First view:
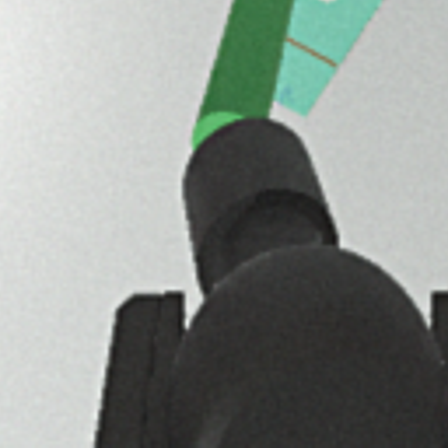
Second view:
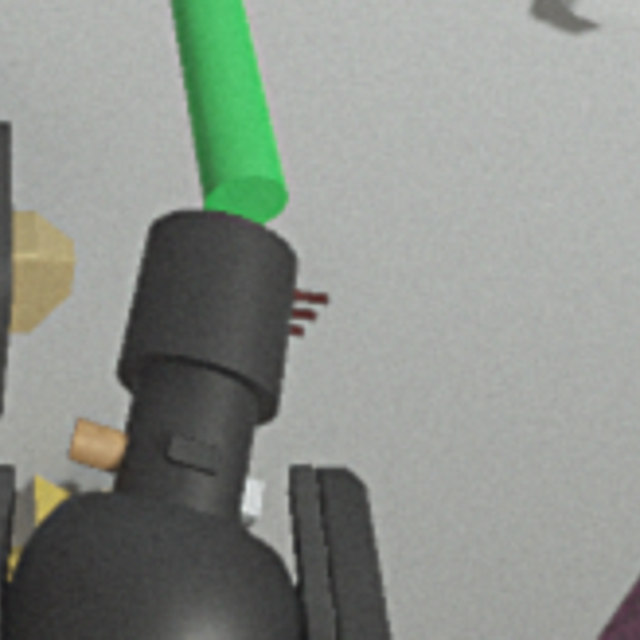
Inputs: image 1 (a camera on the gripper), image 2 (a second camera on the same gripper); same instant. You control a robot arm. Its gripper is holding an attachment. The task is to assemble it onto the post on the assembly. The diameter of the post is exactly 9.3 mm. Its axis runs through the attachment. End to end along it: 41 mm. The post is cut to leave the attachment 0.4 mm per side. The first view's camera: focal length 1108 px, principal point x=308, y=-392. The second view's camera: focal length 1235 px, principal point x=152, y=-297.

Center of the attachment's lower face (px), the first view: x=247, y=178
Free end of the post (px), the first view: x=227, y=144
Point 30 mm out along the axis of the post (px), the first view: x=172, y=357
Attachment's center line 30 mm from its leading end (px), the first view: x=298, y=369
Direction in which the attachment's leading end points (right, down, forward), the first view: [-0.22, -0.10, 0.97]
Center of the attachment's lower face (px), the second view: x=222, y=247
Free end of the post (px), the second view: x=246, y=203
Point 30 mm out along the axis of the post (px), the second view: x=306, y=504
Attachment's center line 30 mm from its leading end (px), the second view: x=162, y=582
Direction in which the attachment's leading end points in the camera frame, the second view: [0.22, -0.64, 0.74]
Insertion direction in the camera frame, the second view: [-0.11, -0.54, 0.83]
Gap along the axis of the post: 5.0 mm
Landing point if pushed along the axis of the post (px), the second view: x=215, y=204
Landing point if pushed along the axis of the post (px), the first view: x=253, y=148
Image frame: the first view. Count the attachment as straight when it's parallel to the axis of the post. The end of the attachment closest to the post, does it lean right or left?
It leans left.
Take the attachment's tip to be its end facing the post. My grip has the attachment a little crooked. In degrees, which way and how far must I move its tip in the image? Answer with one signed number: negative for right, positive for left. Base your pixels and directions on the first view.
-17°
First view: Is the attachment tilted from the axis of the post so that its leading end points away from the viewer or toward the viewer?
Away
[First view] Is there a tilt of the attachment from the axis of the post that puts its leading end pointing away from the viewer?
Yes
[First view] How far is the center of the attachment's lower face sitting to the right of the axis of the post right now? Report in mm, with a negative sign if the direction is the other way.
3.4
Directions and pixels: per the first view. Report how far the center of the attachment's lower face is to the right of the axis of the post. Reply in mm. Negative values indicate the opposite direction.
3.4
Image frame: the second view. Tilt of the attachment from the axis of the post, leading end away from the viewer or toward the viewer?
Toward
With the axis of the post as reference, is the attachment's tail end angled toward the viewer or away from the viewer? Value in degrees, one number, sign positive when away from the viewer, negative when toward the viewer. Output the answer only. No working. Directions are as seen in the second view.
5
